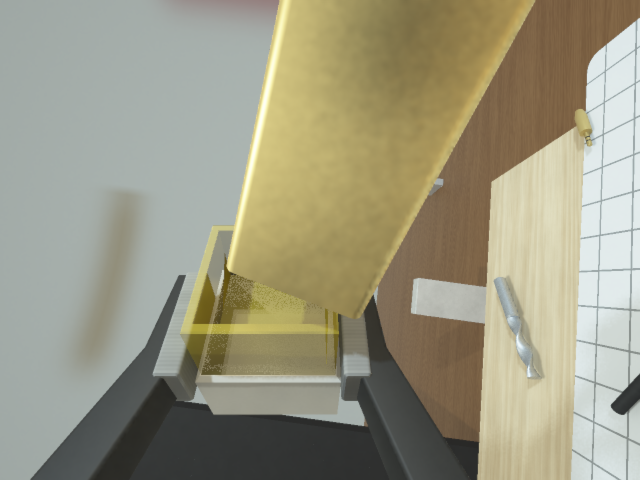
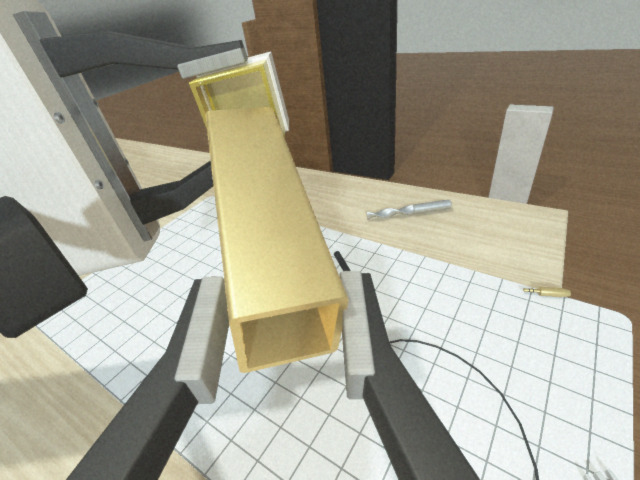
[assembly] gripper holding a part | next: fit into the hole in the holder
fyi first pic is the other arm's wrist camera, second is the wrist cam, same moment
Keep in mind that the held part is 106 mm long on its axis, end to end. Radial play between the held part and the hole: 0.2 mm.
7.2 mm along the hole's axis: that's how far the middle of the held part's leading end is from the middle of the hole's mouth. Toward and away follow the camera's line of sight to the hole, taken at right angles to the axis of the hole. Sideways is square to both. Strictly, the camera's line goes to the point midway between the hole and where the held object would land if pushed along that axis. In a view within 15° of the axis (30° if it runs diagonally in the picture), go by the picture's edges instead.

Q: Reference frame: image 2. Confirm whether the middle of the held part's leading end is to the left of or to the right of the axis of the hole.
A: Right
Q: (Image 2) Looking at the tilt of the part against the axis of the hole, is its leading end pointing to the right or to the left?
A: Left
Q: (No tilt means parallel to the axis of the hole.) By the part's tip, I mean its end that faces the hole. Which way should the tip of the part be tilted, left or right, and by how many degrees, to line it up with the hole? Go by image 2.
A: Right, 18 degrees
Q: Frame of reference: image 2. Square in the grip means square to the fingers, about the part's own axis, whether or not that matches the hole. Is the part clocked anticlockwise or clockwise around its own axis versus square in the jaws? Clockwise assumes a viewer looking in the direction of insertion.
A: Clockwise
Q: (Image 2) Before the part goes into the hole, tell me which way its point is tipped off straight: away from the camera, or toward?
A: Toward
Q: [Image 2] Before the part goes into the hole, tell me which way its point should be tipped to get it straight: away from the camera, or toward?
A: Away
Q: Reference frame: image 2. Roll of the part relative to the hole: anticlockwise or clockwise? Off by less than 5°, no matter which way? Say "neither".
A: Clockwise
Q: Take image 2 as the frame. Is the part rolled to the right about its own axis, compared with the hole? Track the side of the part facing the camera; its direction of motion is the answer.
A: Yes
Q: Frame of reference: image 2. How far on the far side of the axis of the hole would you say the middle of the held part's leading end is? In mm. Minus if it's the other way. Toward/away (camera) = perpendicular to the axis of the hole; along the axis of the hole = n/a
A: 8.1
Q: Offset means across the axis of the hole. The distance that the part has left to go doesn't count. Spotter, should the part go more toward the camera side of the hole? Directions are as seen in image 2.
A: Yes
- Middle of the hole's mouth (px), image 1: [266, 271]
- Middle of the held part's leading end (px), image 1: [308, 254]
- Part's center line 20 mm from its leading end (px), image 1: [335, 181]
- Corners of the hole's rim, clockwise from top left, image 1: [218, 230], [325, 230], [328, 323], [192, 323]
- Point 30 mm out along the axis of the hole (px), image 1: [251, 172]
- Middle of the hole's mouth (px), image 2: [238, 112]
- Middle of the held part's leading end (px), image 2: [242, 139]
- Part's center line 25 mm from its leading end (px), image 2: [250, 169]
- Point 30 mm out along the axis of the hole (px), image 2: [228, 129]
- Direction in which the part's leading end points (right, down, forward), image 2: [-0.26, -0.70, 0.67]
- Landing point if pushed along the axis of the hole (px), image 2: [244, 135]
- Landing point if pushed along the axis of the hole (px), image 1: [308, 273]
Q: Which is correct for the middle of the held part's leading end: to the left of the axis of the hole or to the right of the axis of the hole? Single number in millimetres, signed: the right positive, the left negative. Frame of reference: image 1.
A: 10.5
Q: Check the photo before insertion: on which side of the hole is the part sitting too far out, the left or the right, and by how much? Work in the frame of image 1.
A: The right, 10.5 mm
